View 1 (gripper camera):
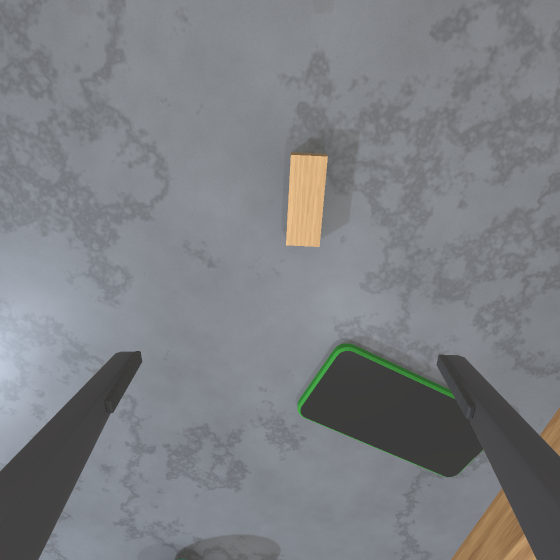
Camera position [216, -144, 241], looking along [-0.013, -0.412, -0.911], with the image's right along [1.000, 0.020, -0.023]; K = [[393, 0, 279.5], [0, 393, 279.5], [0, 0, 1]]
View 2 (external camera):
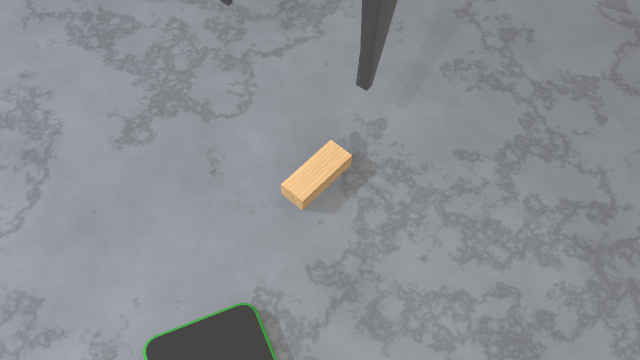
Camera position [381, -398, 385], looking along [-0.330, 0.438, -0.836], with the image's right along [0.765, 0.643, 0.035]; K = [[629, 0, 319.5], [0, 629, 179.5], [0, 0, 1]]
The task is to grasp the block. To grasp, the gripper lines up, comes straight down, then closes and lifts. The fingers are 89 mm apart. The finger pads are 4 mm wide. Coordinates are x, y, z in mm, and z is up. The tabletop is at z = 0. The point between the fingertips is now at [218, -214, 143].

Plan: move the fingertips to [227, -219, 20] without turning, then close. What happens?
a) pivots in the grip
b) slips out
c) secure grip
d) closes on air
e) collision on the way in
d

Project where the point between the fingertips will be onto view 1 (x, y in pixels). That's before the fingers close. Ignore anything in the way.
[304, 242]
